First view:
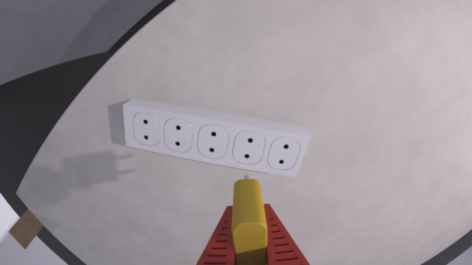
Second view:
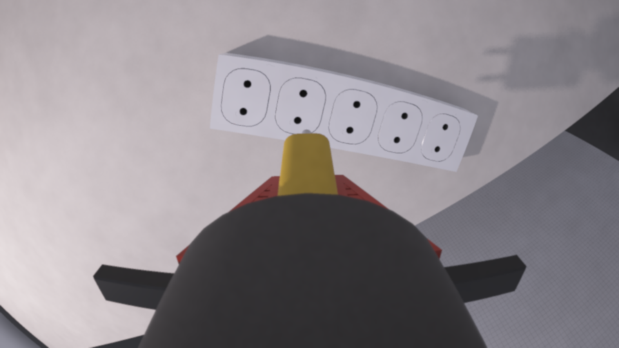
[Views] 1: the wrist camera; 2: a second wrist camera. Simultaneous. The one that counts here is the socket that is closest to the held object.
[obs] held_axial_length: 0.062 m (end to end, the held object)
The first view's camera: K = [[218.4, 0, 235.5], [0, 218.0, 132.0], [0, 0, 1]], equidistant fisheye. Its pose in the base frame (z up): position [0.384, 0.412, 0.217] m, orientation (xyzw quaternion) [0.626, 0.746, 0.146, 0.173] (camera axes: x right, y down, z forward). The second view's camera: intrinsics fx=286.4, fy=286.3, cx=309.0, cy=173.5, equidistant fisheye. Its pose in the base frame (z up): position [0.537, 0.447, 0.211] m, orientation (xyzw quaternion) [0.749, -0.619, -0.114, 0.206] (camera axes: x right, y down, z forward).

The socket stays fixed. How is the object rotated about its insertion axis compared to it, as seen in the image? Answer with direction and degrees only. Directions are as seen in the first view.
counterclockwise 13 degrees
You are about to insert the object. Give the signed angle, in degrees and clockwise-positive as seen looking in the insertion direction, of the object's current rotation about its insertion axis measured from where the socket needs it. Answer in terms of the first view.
-13°
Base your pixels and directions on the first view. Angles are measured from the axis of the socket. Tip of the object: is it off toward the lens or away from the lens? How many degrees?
Away from the lens, 8°
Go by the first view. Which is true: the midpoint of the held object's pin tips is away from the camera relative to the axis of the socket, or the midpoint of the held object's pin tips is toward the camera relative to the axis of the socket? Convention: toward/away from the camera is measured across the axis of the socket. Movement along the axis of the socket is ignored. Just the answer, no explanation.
toward
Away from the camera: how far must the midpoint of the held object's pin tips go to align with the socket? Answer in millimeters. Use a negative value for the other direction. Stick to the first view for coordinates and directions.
4.7
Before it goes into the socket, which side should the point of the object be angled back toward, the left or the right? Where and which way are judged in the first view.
It should be angled back toward the right.
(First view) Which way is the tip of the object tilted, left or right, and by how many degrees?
Left, 3 degrees
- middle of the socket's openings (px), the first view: x=248, y=148
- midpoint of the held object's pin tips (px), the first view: x=247, y=188
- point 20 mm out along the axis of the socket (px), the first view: x=248, y=159
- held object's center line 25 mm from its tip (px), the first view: x=248, y=208
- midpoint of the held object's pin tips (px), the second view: x=307, y=152
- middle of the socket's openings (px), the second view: x=300, y=107
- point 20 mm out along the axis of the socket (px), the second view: x=302, y=114
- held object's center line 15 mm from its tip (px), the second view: x=307, y=170
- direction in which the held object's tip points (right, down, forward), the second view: [-0.02, -0.57, 0.82]
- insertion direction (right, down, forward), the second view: [-0.08, -0.45, 0.89]
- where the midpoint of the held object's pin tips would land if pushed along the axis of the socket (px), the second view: x=299, y=113
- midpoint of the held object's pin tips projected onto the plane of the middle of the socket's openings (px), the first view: x=249, y=144
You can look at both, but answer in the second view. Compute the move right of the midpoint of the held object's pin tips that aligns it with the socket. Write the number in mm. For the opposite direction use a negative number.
0.8
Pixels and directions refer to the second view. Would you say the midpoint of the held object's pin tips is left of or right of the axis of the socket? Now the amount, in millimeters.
0.8 mm left
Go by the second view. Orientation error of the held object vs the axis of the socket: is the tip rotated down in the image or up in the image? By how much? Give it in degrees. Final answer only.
8 degrees up
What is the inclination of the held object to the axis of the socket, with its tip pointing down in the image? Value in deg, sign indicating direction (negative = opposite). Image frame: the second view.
-8
